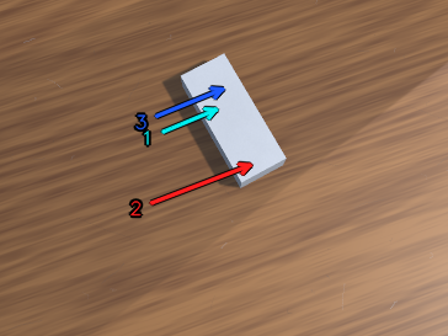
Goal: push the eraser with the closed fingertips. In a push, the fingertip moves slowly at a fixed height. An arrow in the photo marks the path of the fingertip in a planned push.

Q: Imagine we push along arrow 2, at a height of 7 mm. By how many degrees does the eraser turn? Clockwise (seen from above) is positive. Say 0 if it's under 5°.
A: -34
